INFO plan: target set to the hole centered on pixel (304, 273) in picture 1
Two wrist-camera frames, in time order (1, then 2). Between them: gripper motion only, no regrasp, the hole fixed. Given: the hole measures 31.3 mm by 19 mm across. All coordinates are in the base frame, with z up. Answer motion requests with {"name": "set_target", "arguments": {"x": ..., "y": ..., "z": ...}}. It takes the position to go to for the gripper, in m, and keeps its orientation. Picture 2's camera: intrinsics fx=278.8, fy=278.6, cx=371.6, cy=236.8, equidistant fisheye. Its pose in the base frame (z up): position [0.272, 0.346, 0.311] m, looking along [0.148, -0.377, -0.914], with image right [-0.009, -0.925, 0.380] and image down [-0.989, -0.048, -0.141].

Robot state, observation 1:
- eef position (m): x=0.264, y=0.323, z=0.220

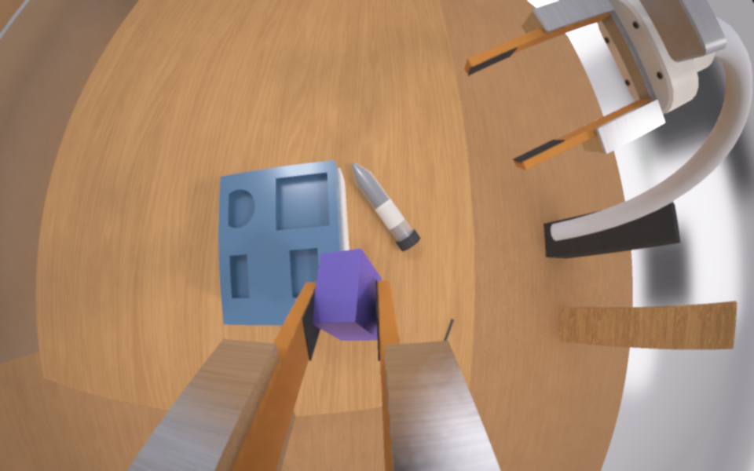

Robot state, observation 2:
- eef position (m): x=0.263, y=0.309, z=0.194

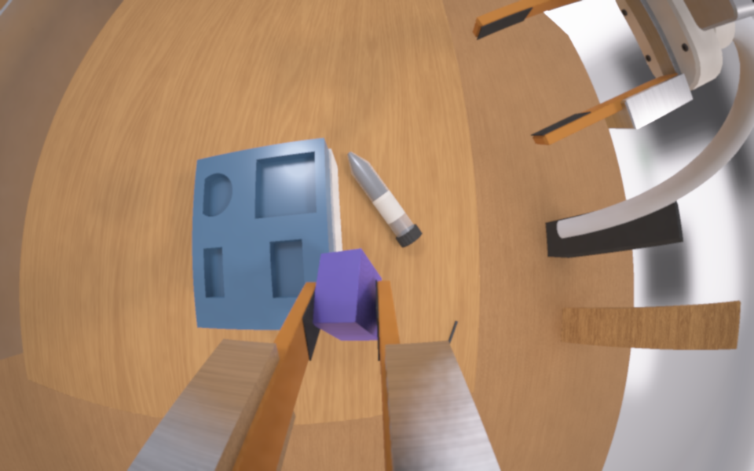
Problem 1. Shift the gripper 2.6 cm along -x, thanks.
{"name": "set_target", "arguments": {"x": 0.237, "y": 0.309, "z": 0.194}}
